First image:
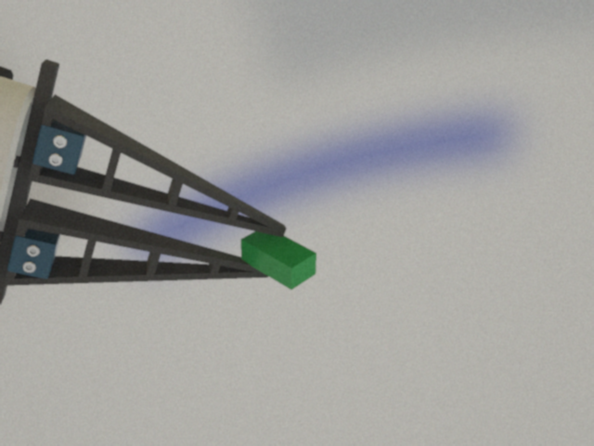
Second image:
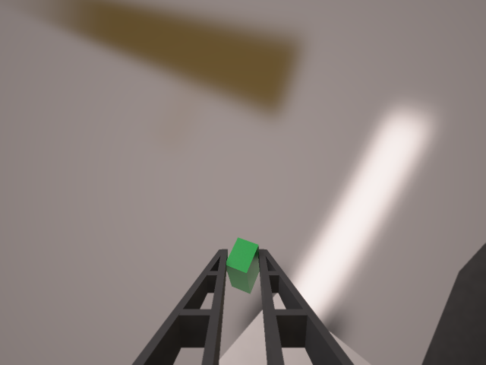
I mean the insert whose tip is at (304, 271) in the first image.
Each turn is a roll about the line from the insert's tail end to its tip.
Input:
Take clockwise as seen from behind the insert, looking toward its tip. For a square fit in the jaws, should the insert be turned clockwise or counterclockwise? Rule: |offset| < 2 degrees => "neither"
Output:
counterclockwise

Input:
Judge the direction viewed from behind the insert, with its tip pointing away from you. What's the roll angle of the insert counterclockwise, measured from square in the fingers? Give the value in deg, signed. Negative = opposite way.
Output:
-23

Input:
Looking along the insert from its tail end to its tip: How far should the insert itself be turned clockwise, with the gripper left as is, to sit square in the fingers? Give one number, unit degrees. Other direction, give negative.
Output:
-23

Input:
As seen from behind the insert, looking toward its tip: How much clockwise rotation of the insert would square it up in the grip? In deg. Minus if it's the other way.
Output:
-23

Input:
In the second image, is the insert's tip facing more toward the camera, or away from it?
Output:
away
